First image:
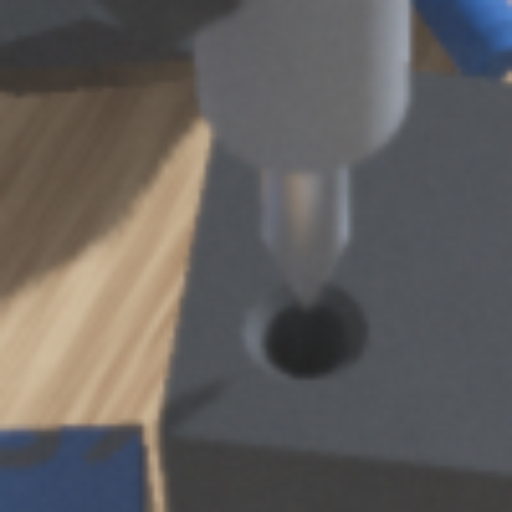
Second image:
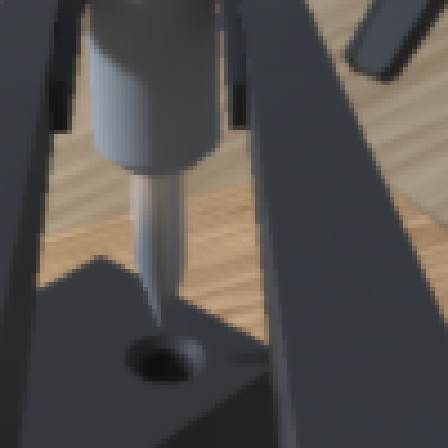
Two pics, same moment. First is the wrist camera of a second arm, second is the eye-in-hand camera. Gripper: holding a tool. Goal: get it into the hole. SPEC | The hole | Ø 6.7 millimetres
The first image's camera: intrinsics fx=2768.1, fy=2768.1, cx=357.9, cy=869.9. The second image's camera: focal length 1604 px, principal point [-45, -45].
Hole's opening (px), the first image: [306, 331]
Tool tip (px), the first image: [307, 304]
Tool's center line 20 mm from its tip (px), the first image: [303, 129]
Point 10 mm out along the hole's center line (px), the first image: [303, 250]
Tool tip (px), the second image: [164, 327]
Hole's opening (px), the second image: [165, 358]
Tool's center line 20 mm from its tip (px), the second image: [158, 171]
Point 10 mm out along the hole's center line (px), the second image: [162, 283]
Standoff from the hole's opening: 3.9 mm
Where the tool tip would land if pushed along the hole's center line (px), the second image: [165, 356]
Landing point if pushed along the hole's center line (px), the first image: [308, 334]
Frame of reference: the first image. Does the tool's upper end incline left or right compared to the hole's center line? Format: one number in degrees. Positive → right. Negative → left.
0
